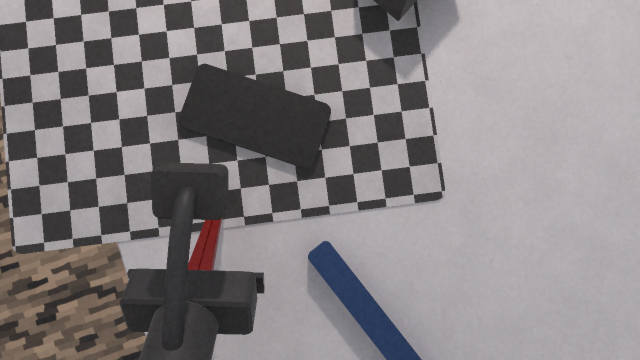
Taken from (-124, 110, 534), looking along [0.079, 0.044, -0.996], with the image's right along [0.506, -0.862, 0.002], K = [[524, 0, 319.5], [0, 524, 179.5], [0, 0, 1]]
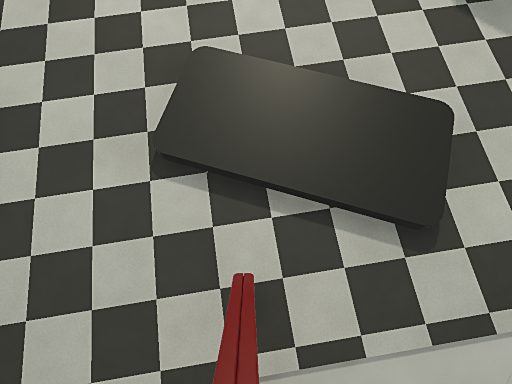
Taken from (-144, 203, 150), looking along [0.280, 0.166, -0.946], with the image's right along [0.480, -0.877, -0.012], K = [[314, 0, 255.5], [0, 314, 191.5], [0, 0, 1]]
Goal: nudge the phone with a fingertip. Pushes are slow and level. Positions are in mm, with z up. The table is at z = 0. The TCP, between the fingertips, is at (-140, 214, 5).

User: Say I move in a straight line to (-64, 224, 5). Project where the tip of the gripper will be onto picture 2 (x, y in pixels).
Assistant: (298, 136)

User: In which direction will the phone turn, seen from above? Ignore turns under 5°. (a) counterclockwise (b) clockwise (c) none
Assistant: c
